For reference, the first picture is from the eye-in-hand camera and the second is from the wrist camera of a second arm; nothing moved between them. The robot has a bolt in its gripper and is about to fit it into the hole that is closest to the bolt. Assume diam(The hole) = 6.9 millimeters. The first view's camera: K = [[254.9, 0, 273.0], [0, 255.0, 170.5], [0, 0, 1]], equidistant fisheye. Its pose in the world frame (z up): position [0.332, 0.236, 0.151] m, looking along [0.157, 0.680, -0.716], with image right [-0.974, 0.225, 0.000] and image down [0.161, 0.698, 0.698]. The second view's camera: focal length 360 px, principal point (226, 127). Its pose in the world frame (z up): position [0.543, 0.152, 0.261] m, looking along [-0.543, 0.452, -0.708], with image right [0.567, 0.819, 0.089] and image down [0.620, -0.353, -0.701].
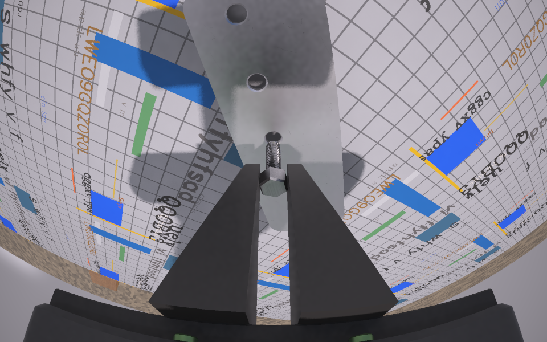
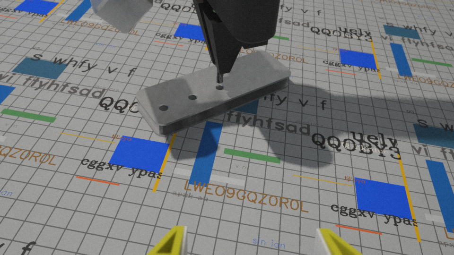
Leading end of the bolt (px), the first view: (273, 146)
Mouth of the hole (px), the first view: (273, 138)
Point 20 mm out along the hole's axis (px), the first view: (273, 170)
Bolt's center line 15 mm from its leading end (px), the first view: (273, 171)
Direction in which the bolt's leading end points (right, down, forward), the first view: [-0.01, -0.70, 0.72]
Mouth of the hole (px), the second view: (219, 87)
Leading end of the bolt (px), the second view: (219, 81)
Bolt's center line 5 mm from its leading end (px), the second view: (219, 77)
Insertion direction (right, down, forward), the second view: [-0.09, 0.70, 0.71]
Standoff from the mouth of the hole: 0.0062 m
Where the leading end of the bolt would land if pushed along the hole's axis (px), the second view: (218, 87)
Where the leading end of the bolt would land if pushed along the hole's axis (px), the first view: (273, 137)
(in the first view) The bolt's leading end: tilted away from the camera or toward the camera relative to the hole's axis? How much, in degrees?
0.0°
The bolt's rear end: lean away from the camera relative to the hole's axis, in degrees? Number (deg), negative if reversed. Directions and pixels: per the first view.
0.0
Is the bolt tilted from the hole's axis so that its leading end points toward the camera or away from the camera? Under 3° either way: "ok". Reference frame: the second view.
ok
